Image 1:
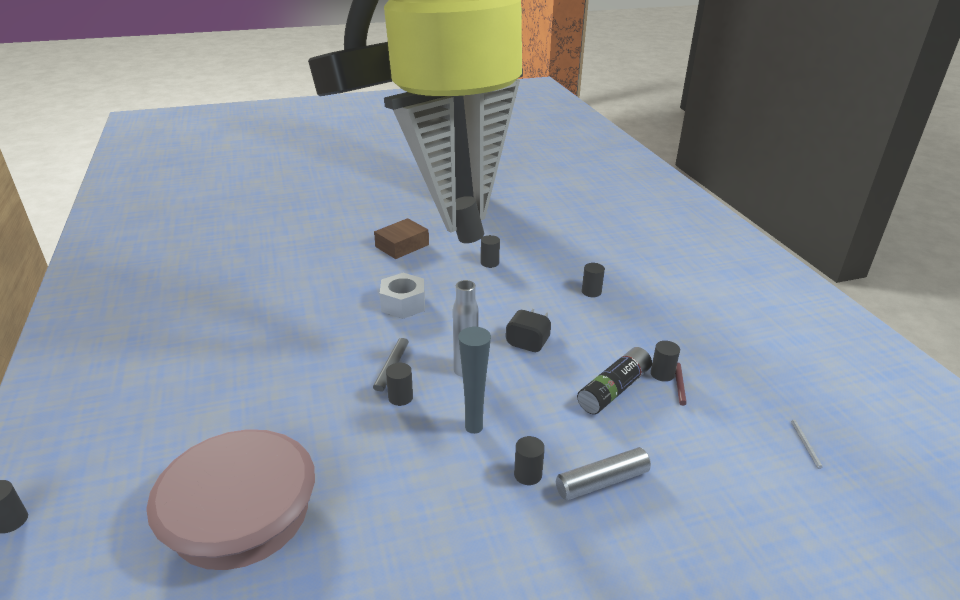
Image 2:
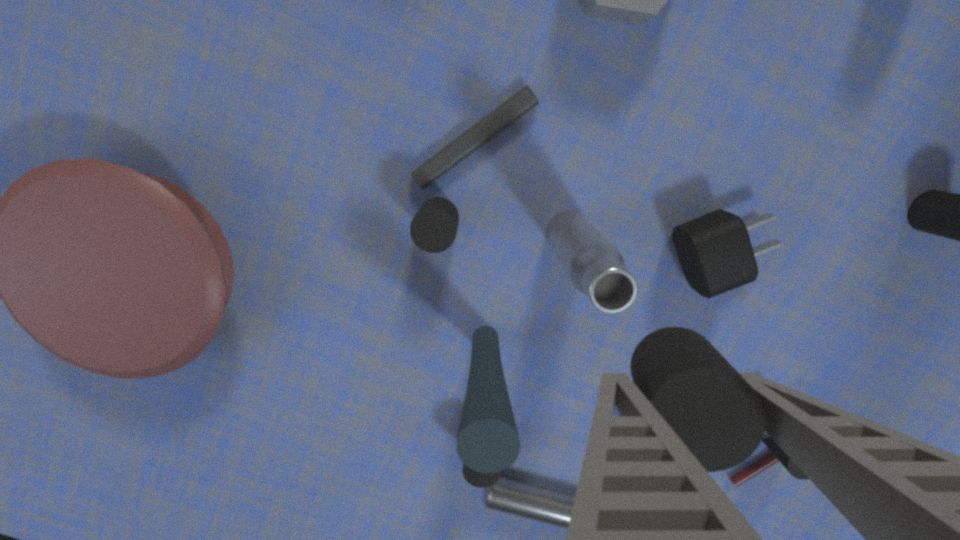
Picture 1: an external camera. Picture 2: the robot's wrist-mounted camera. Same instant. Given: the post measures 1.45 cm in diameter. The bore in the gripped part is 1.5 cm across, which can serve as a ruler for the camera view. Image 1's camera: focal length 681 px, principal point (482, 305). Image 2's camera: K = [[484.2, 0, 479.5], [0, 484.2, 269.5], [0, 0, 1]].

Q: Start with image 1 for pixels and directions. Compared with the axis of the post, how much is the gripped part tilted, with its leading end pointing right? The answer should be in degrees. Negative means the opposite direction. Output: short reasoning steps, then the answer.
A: Leading end at (471, 236)
20 mm back along its center line: (464, 211)
If it were straight, that would be at (471, 210)
The difference has a component of 7.1 px left
At about 1.47 px/mm, that's 7.1 / 1.47 = 4.8 mm
Its tail end leans asin(4.8 / 20) = 14° that way, so its leading end points right
Answer: 14
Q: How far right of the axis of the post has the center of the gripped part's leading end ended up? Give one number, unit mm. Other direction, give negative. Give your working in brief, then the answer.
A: Leading end at (471, 236), post at (465, 285)
Gap along the axis ≈ 40.4 mm
Pushed straight on, it lands at (471, 285)
Its miss has a component of 5.7 px right
Scale that way ≈ 1.37 px/mm
Offset = 5.7 / 1.37 = 4.2 mm
Answer: 4.2
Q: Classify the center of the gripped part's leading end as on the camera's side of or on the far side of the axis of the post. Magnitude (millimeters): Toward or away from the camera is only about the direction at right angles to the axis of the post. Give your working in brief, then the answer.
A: Image 1: leading end at (471, 236), post at (465, 285)
Image 2: leading end at (673, 367), post at (613, 291)
Let g be the gap along the axis, d the offset away from image 1's camera, and s the offset to the right in image 1
s ≈ 4.2 mm
In image 1 it looks 33.8 mm out along the axis: 0.84 g + 0.54 d = 33.8
In image 2 it looks 0.4 mm across the axis (right is positive): 0.98 d + 0.19 s = 0.4
Solving: g = 40.5 mm, d = -0.4 mm
Answer: camera's side, 0.4 mm
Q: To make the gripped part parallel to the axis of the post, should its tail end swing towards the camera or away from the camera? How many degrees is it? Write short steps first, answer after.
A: Leading end at (471, 236)
20 mm back along its center line: (464, 211)
If it were straight, that would be at (471, 210)
The difference has a component of 0.0 px towards the camera
At about 0.66 px/mm, that's 0.0 / 0.66 = 0.0 mm
Its tail end leans asin(0.0 / 20) = 0° that way
Answer: 0°
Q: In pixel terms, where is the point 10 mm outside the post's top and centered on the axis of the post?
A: (465, 273)
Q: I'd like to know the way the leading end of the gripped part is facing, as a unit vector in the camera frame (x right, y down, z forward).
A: [0.23, 0.80, 0.56]
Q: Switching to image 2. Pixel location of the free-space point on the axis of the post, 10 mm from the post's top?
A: (623, 303)
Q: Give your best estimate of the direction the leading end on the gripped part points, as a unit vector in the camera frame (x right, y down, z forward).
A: [0.19, -0.15, 0.97]
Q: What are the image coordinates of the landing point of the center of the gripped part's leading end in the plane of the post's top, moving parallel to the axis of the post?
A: (622, 300)
